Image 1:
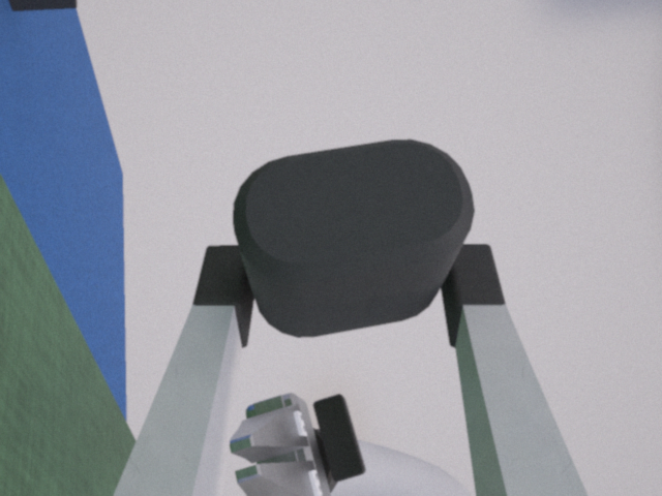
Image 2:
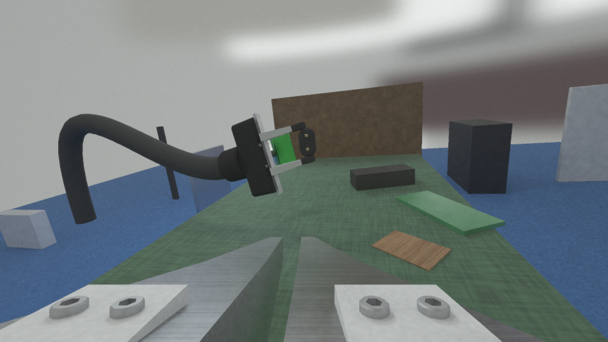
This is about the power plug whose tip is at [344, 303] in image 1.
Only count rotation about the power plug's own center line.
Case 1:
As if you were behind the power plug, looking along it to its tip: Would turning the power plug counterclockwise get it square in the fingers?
No
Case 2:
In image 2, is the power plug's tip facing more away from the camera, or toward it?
Toward
